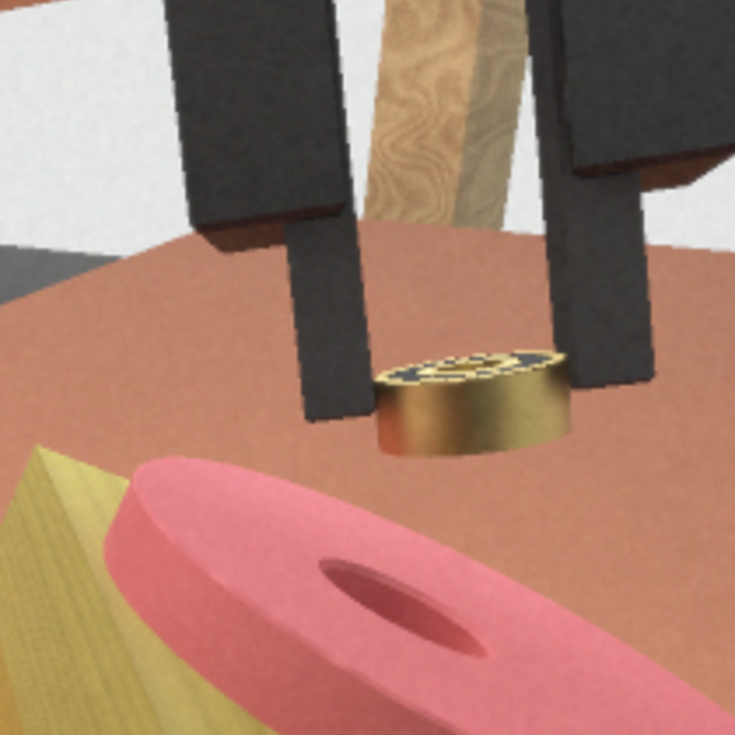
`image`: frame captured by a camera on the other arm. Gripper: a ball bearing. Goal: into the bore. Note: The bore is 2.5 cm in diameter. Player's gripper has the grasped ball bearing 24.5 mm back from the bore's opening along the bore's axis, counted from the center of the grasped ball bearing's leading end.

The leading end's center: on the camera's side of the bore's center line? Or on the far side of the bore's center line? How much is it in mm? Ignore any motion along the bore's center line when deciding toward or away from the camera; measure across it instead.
Hard to tell from this view: somewhere between 9.0 mm to the camera's side and 1.0 mm to the far side. I'd look again from closer, or from another side.
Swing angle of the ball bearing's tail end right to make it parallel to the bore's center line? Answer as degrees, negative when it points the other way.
32
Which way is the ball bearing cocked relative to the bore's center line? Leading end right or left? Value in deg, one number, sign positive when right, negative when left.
32
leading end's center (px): (474, 438)
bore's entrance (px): (408, 606)
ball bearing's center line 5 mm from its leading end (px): (470, 399)
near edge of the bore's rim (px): (399, 624)
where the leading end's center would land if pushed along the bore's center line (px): (386, 603)
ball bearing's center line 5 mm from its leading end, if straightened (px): (492, 402)
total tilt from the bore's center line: 33°
